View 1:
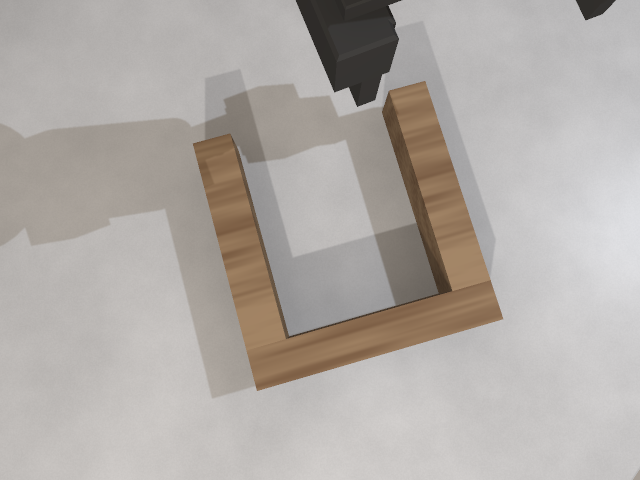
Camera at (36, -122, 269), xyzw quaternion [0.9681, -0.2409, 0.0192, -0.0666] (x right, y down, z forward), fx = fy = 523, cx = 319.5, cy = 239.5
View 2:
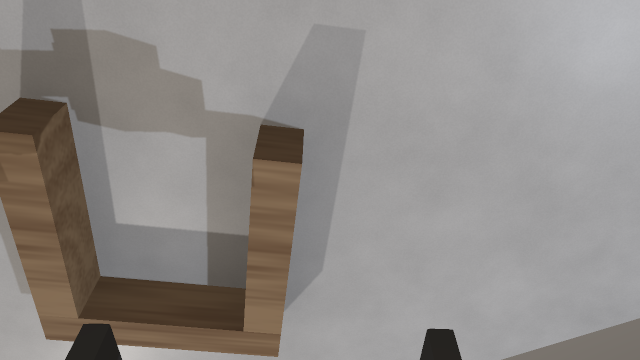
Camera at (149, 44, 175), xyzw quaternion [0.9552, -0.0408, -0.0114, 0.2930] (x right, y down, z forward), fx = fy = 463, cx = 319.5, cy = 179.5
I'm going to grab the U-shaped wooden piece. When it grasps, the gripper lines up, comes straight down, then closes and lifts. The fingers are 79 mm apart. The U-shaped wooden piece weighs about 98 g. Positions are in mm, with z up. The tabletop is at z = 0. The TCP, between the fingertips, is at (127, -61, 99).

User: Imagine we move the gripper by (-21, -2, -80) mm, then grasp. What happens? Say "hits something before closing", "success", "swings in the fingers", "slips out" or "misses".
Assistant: success

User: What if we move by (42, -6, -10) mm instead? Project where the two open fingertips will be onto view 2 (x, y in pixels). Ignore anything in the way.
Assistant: (284, 323) and (558, 327)

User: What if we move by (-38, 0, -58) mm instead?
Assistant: (76, 220) and (289, 224)

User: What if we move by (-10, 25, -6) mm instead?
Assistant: (57, 268) and (378, 273)

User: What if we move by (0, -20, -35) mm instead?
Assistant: (175, 299) and (399, 303)
